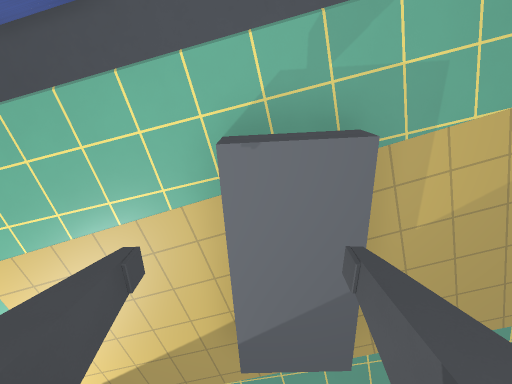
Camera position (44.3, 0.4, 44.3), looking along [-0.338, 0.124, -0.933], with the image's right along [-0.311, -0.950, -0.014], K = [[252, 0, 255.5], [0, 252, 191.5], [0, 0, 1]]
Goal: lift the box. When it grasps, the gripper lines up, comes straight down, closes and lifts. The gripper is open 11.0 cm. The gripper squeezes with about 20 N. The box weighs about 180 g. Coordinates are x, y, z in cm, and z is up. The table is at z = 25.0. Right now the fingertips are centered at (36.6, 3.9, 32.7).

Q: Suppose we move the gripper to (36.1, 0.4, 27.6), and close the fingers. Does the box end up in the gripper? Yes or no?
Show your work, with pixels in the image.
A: Open fingertips: (219, 210) and (371, 209)
Their height above the table: 2.6 cm
Way in: clear.
The fingers overlap it by 0.6 cm from their tips.
Width at the pads: 10.3 cm
Once gripped, the pads press on it head-on.
Weight: about 180 g
Center of mass: (293, 265), 5.7 cm horizontally from the middle of where it's gripped
The pads can hold that.
Answer: Yes

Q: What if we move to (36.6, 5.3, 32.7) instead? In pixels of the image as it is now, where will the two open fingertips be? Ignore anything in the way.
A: (121, 265) and (319, 265)

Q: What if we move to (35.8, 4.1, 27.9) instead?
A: (173, 229) and (323, 228)

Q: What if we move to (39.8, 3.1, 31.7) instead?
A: (136, 196) and (340, 195)

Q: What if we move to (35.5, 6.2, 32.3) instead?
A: (120, 279) and (306, 279)
